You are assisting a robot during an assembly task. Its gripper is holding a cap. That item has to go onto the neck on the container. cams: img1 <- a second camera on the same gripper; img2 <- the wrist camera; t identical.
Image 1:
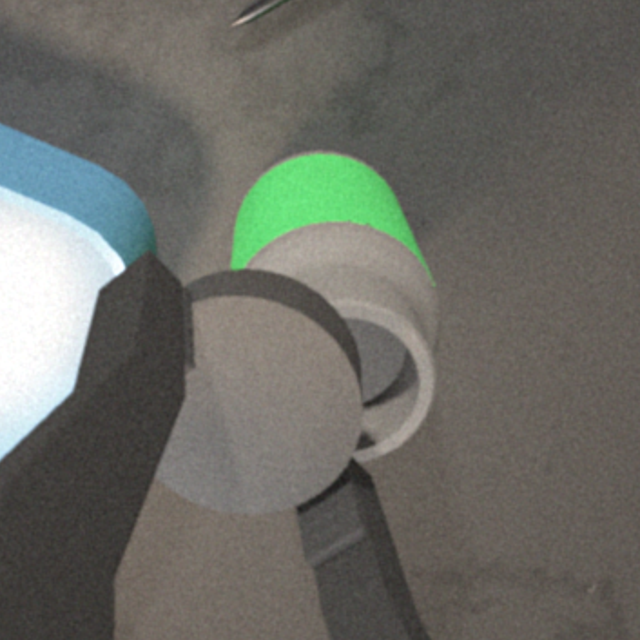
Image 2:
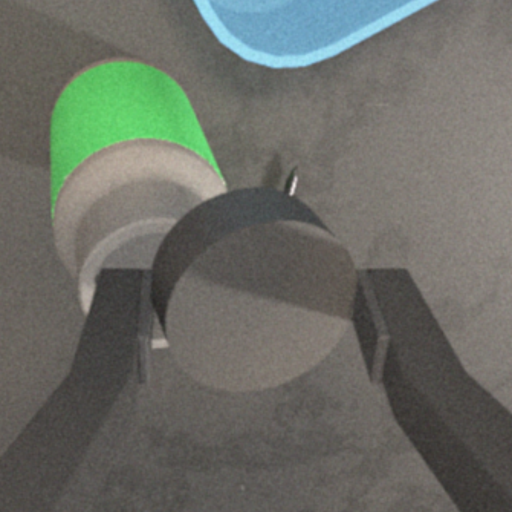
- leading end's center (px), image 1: x=248, y=374
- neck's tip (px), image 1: x=341, y=387
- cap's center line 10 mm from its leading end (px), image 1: x=241, y=401
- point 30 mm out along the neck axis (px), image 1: x=357, y=491
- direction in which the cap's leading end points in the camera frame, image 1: [0.19, -0.37, 0.91]
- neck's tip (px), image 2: x=157, y=288
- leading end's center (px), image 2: x=240, y=272
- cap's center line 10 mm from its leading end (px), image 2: x=258, y=301
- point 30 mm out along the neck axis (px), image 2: x=180, y=392
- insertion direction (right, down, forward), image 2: [-0.15, -0.52, 0.84]
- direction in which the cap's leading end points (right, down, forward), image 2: [-0.25, -0.49, 0.84]
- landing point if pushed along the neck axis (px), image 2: x=231, y=248
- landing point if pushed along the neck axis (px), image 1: x=249, y=351

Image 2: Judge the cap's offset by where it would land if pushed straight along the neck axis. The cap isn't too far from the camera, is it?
No, it isn't.

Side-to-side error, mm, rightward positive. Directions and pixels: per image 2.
16.1 mm

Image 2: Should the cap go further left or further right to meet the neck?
left

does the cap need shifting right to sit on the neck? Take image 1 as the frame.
yes

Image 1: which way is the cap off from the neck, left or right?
left

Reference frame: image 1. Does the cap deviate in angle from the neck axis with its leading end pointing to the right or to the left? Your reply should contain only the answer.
right
